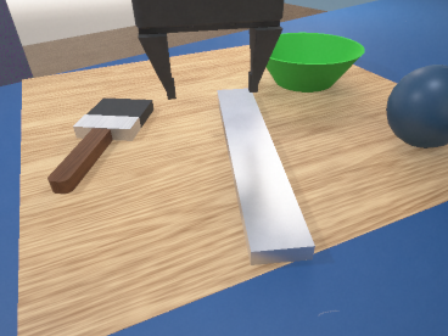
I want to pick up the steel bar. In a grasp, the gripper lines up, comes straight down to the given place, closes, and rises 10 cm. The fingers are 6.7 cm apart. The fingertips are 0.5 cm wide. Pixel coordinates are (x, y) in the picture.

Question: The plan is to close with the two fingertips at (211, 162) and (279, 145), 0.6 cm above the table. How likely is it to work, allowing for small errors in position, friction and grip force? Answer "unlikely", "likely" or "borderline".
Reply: borderline
